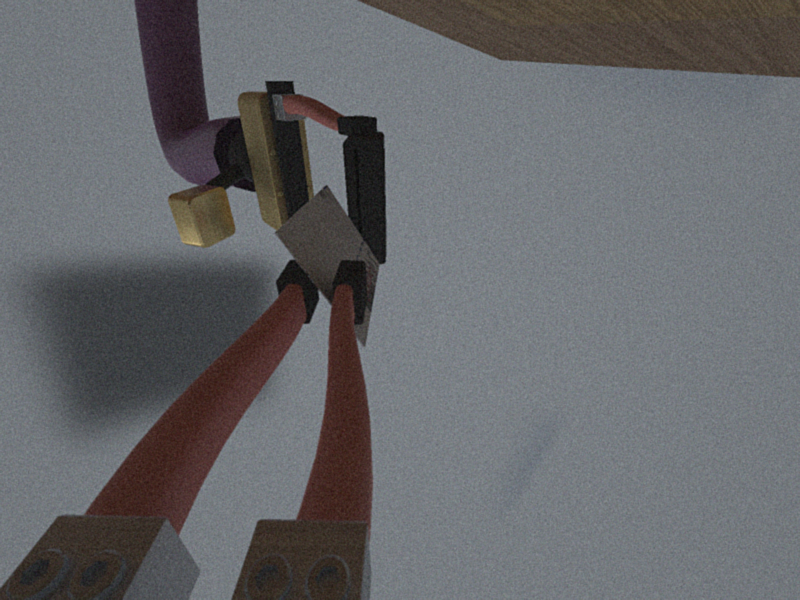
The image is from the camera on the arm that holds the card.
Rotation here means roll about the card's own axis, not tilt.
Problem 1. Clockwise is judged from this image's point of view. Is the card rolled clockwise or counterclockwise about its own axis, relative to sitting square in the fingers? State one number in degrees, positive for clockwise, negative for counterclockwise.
-31

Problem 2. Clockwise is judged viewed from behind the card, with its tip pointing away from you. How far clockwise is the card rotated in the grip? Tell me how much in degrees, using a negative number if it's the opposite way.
-31

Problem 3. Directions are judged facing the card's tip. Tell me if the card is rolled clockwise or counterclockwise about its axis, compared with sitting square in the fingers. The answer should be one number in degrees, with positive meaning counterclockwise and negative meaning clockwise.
-31
